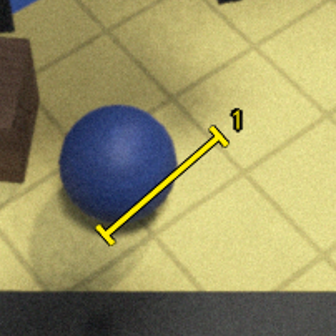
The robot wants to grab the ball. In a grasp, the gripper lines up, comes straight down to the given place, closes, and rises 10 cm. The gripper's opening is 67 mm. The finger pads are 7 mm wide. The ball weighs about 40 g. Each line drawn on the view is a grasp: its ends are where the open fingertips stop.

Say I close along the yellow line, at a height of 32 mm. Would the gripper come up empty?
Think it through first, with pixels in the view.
Open fingertips: [105, 235] and [219, 136]
Way in: clear.
The fingers overlap it by 9 mm from their tips.
They only catch its edge, so the first finger pushes it aside.
Answer: Yes.
